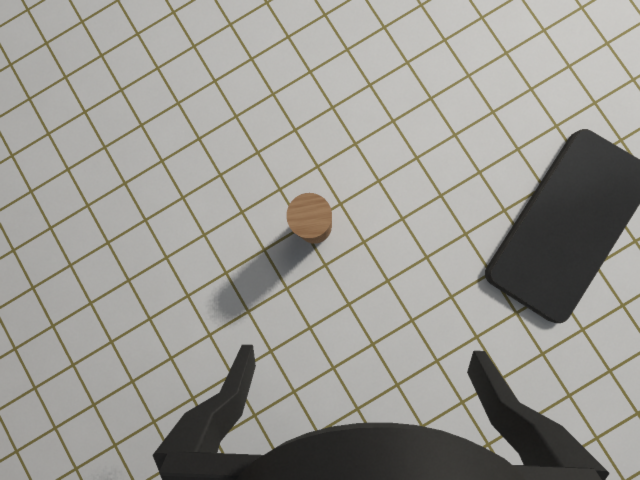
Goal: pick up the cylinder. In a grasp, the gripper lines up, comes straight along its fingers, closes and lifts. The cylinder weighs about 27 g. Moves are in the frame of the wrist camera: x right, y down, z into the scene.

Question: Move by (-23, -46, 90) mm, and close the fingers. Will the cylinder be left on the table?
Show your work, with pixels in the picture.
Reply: Open fingertips: (248, 241) and (374, 243)
Their height above the table: 48 mm
Way in: clear.
The fingers overlap it by 7 mm from their tips.
They only catch its edge, so the first finger pushes it aside.
Answer: Yes.

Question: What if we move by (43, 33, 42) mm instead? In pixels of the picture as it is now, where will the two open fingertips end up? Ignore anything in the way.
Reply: (350, 388) and (513, 394)

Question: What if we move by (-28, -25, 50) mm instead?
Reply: (224, 280) and (377, 283)

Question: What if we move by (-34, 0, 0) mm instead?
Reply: (172, 356) and (385, 362)

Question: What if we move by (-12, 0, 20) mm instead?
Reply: (237, 340) and (422, 345)
